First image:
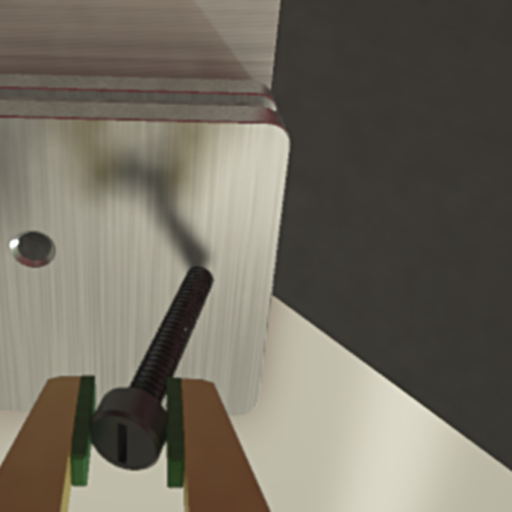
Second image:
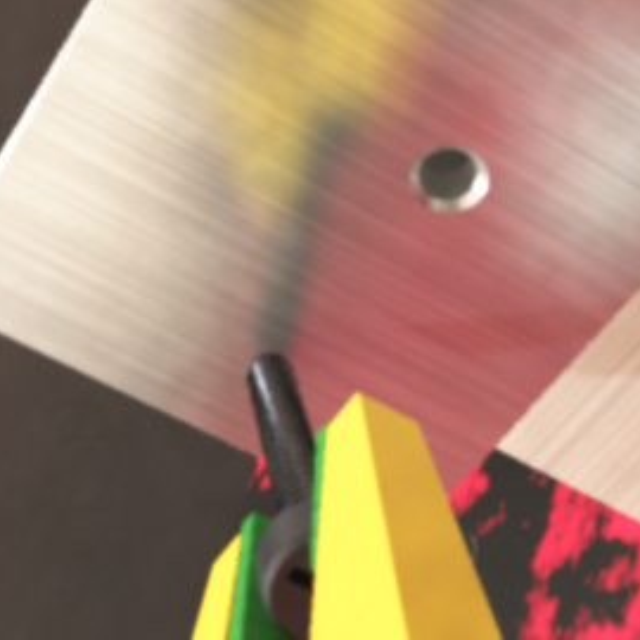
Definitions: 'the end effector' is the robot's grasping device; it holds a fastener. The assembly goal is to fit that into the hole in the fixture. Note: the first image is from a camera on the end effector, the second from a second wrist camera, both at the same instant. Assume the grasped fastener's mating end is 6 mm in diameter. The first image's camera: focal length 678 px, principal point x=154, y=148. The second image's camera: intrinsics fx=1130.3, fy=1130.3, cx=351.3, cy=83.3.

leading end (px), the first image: x=200, y=277
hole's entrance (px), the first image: x=33, y=249
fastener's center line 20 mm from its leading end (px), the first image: x=170, y=340
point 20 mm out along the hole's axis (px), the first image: x=14, y=314
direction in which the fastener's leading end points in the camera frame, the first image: [0.32, -0.38, 0.87]
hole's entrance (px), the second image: x=448, y=179
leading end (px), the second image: x=269, y=372
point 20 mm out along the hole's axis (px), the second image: x=463, y=280
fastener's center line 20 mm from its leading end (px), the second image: x=290, y=452
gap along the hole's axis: 2.9 mm
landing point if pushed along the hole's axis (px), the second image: x=270, y=357
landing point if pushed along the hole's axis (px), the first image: x=199, y=269
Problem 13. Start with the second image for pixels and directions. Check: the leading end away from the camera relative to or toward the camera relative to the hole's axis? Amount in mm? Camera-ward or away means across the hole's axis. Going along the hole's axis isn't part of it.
26.2 mm away
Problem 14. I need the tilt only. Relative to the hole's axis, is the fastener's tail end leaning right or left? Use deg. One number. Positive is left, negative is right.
-11
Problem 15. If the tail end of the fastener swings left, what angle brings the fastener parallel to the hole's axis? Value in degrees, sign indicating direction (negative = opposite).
+11
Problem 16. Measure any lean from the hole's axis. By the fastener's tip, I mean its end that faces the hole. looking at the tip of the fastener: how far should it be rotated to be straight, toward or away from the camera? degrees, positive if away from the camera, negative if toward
-15°
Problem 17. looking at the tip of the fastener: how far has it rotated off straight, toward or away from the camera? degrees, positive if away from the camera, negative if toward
+15°
